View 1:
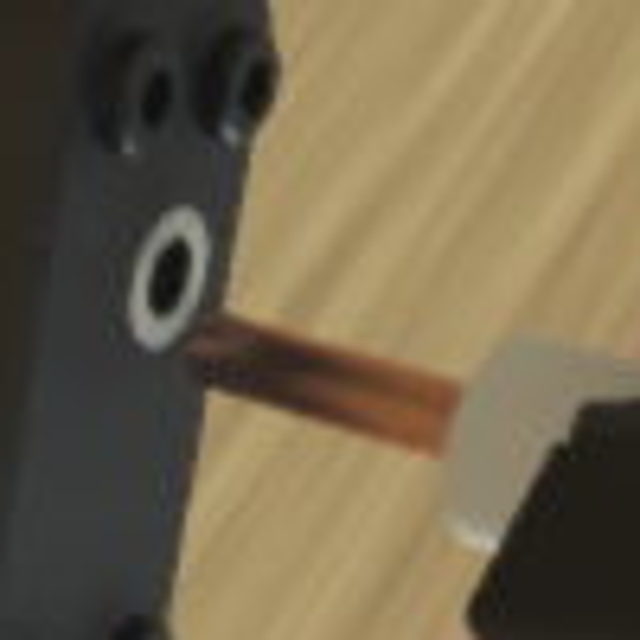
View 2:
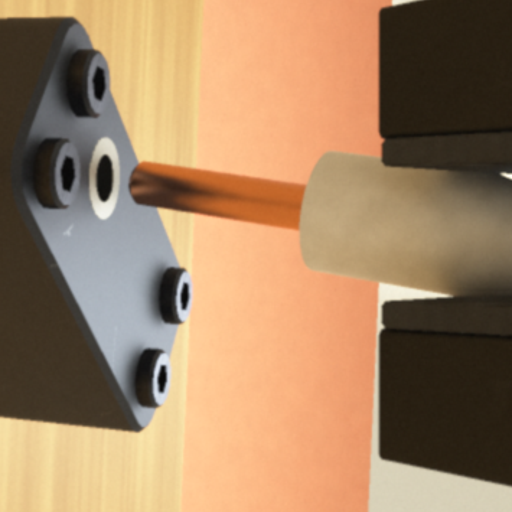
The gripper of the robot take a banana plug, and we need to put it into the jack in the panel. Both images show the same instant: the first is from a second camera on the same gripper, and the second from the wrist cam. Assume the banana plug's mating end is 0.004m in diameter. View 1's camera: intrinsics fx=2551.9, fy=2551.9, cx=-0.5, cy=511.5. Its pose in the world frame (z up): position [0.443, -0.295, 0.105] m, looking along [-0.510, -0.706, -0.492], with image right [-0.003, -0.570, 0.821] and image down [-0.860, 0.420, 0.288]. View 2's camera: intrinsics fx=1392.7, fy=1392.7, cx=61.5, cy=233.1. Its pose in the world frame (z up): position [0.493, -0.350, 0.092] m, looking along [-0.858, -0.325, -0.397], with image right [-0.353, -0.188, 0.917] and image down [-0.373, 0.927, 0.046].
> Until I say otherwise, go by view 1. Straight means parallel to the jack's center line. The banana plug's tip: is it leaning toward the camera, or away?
away
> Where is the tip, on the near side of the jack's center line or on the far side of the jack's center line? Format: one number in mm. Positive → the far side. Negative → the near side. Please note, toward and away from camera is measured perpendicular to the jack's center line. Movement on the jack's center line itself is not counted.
3.3
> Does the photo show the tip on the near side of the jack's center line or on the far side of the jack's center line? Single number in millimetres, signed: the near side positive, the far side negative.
-3.3
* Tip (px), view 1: [205, 346]
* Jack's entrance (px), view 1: [169, 277]
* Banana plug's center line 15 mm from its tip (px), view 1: [451, 422]
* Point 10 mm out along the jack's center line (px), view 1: [346, 328]
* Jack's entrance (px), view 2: [104, 178]
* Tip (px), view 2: [136, 181]
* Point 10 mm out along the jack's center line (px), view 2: [213, 181]
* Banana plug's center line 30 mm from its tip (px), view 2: [465, 232]
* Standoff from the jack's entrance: 1.4 mm
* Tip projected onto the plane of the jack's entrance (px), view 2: [122, 181]
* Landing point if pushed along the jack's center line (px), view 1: [182, 339]
